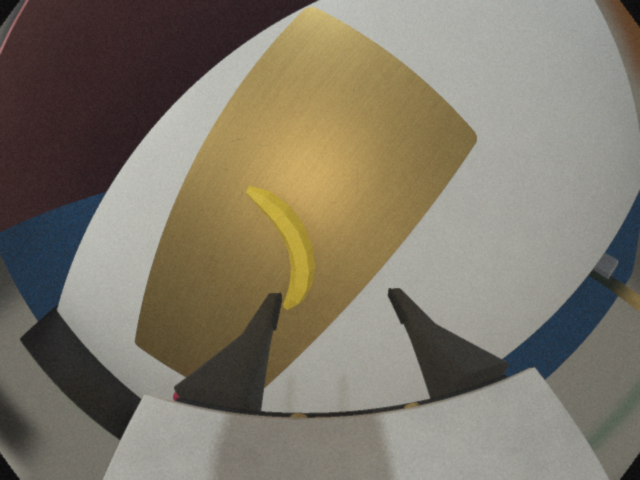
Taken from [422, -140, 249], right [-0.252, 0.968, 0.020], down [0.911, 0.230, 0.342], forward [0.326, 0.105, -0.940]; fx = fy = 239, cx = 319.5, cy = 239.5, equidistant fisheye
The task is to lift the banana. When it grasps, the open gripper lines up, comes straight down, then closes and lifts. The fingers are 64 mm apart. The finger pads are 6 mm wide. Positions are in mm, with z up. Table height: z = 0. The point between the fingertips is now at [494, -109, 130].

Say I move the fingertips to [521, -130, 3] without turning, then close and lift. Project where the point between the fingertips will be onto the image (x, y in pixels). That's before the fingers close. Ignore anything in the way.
[302, 248]

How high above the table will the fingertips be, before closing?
3 mm

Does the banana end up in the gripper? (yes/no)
yes

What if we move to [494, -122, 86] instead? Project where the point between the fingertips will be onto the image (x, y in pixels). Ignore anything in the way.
[314, 259]

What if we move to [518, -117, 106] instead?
[313, 301]

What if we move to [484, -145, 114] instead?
[282, 254]
